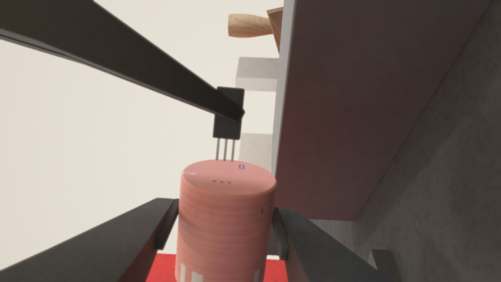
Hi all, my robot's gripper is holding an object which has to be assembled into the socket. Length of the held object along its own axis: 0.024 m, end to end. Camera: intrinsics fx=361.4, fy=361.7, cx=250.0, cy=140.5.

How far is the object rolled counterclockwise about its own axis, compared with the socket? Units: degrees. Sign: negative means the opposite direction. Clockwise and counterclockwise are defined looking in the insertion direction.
-9
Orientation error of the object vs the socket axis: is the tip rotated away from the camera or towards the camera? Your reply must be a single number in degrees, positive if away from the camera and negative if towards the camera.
-12
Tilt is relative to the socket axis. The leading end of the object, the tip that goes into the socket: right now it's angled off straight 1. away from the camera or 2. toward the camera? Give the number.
2
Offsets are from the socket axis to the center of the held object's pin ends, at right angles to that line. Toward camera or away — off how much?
1.7 mm toward the camera.
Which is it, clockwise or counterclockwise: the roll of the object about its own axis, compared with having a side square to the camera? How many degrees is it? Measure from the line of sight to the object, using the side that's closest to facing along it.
clockwise, 10°
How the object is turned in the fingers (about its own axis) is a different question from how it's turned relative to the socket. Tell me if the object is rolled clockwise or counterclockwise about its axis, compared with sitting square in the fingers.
clockwise
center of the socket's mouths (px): (222, 181)
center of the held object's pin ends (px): (224, 160)
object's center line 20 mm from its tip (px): (230, 99)
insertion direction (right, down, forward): [-0.11, 0.95, 0.28]
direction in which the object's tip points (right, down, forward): [-0.09, 0.99, 0.08]
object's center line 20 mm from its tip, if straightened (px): (230, 100)
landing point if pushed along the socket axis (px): (222, 183)
